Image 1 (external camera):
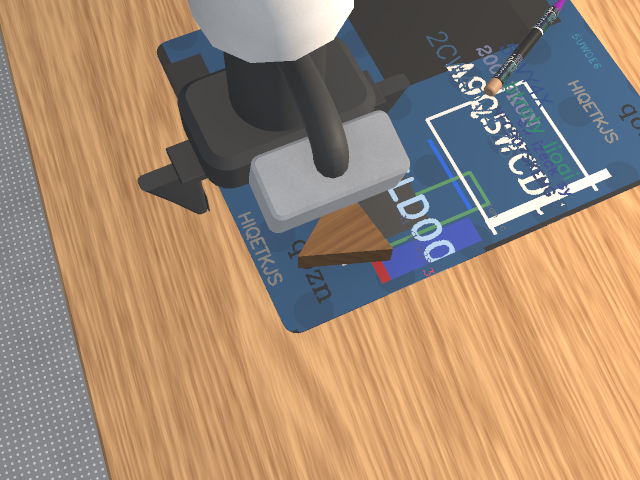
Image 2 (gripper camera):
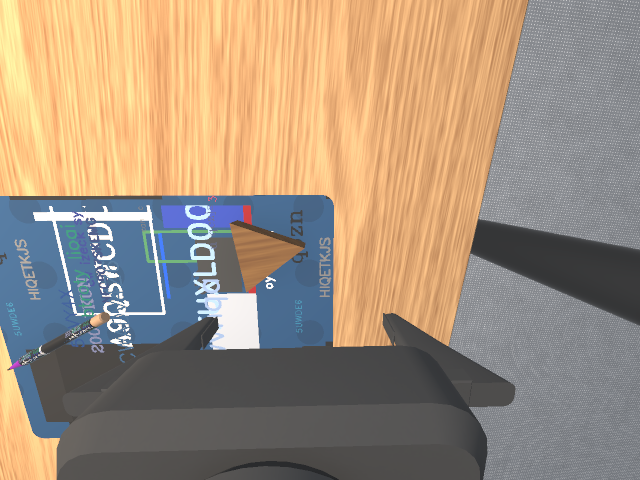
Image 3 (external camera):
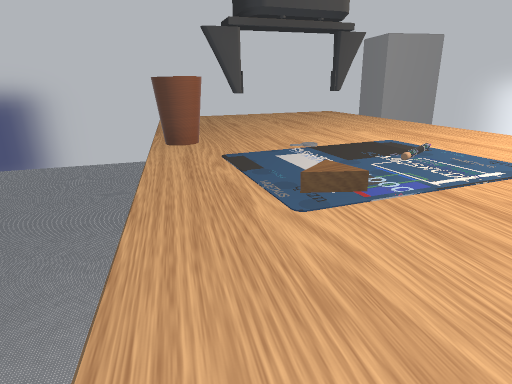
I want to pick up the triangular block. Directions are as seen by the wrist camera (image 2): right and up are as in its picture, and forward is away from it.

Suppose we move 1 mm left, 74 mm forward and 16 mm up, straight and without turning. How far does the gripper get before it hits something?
About 70 mm
